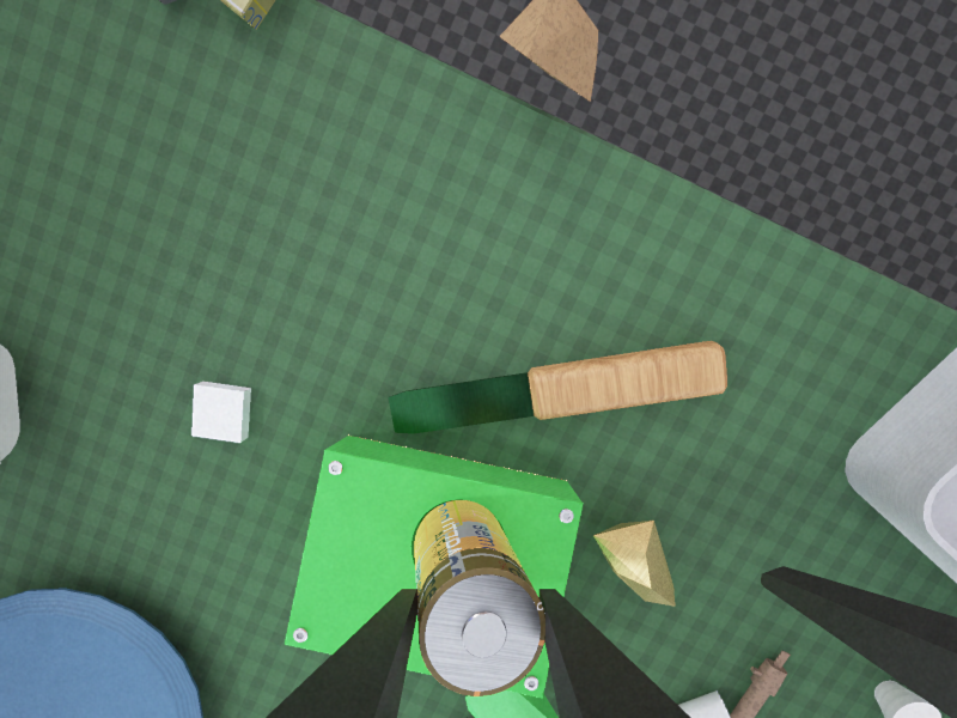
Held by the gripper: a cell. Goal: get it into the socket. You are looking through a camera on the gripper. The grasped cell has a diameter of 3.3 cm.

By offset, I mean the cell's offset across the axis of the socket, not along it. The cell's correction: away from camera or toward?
Away from the camera.
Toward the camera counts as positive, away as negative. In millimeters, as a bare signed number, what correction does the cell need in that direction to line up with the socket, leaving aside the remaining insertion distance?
-2
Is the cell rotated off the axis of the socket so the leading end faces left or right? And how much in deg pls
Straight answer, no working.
left, 8°
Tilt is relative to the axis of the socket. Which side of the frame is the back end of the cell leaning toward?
Right
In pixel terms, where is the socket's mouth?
(459,547)
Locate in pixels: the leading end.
(459,544)
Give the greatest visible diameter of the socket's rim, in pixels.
96 px
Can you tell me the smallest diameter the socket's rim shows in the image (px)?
95 px
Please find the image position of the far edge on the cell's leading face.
(454,588)
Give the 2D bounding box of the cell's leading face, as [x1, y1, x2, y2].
[414, 499, 502, 588]
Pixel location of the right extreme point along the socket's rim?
(506,552)
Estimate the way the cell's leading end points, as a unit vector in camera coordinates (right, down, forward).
[-0.14, -0.01, 0.99]
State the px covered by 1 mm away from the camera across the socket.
2.7
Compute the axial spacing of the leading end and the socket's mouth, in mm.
2 mm
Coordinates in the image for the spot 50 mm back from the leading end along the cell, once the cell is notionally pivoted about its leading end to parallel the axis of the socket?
(452,609)
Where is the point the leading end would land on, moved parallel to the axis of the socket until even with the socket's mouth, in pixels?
(459,541)
